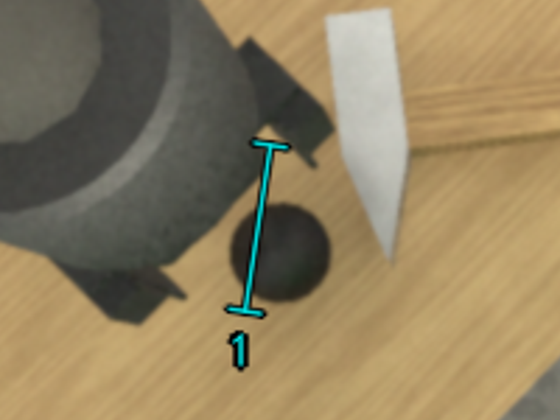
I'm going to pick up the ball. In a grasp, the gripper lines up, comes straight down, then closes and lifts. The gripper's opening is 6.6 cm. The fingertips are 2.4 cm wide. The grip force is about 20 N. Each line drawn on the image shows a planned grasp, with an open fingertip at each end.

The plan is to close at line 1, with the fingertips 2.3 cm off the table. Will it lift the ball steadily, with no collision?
Yes
